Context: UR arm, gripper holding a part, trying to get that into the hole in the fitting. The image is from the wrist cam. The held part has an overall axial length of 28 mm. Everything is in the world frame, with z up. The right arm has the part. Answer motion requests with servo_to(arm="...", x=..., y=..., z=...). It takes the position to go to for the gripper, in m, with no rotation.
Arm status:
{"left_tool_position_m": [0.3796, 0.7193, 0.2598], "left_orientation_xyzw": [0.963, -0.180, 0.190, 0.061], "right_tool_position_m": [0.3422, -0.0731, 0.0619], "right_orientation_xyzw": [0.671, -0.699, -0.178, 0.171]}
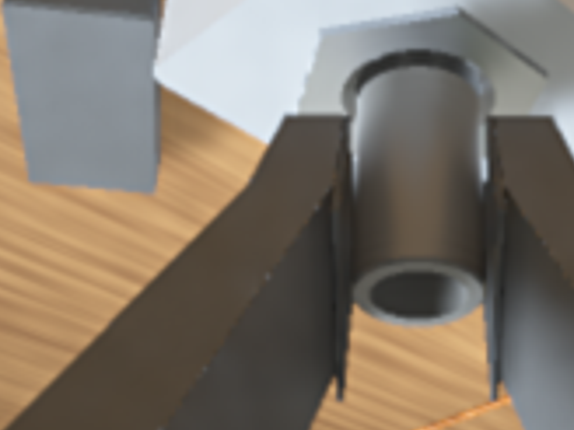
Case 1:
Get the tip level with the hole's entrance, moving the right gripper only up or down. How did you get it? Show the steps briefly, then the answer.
Now at [0.3422, -0.0731, 0.0619]
Move by [0.0000, 0.0000, -0.0011]
x: 0.3422 + 0.0000 = 0.3422
y: -0.0731 + 0.0000 = -0.0731
z: 0.0619 - 0.0011 = 0.0608
Final answer: servo_to(arm="right", x=0.3422, y=-0.0731, z=0.0608)
